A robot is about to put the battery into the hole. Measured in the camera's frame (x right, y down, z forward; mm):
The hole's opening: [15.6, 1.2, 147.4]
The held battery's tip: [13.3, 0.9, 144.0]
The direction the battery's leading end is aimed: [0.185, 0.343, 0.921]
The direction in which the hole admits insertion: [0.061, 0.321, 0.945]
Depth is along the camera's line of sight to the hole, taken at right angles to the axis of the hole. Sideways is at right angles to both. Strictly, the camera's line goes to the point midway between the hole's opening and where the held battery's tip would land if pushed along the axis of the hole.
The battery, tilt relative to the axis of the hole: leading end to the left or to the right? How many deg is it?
7 degrees right
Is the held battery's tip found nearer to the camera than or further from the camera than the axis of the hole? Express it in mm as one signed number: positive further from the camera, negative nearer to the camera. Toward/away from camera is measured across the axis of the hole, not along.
-1
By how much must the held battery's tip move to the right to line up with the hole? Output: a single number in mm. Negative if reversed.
+2
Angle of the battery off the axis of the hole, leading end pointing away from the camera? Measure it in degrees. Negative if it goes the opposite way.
-1
